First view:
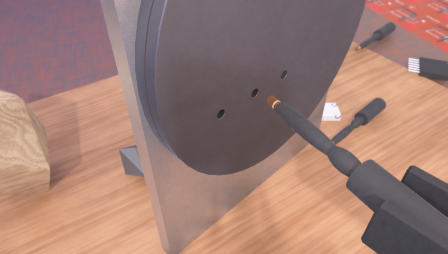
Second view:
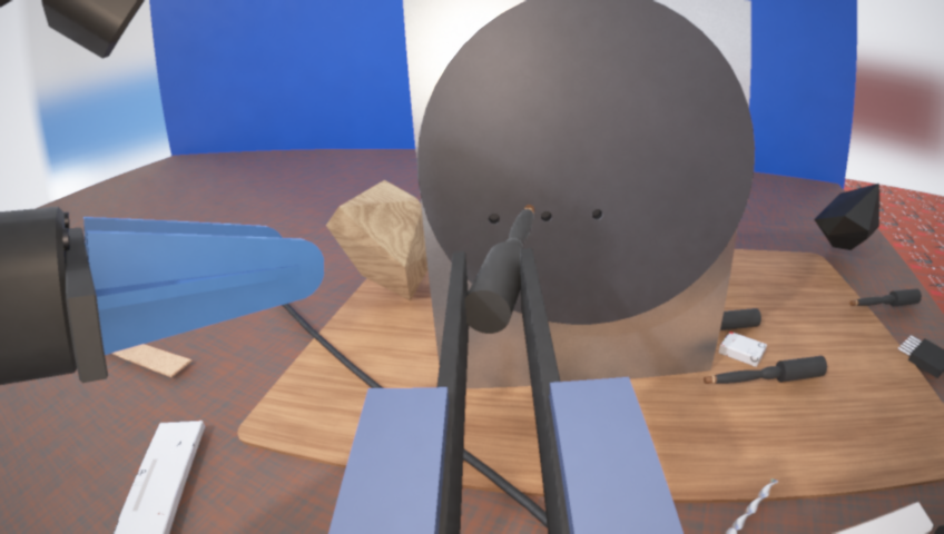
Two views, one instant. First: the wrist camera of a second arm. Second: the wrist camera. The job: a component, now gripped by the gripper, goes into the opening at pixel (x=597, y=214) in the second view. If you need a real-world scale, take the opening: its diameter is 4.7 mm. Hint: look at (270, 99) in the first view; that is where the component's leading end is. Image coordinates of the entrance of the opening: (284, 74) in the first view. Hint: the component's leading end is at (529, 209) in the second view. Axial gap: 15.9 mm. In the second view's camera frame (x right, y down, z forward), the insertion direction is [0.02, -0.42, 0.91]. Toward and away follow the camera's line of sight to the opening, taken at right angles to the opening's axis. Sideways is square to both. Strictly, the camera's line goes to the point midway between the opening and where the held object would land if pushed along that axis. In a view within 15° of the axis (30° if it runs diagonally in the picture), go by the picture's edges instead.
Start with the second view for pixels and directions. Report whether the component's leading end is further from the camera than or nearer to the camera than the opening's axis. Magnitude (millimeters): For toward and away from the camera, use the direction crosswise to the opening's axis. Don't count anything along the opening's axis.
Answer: 21 mm nearer
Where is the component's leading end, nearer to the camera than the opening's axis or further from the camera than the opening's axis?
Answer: Nearer
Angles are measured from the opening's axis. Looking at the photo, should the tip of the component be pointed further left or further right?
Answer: It should be pointed further left.
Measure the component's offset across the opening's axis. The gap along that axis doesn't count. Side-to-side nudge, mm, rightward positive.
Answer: 25 mm
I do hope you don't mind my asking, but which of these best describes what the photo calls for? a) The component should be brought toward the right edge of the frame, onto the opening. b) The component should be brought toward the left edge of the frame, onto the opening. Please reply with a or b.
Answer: a
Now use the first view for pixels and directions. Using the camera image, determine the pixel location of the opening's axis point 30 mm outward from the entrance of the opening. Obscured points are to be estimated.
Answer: (334, 98)
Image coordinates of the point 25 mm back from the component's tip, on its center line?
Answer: (309, 132)
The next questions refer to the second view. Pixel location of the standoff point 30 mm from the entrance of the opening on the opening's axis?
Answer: (613, 239)
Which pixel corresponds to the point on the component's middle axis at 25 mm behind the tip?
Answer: (520, 231)
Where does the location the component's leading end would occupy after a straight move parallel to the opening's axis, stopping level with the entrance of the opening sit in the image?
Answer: (526, 197)
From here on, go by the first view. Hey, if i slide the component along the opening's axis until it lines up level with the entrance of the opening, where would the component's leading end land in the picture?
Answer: (243, 85)
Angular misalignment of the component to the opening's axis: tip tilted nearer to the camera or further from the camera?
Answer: Further
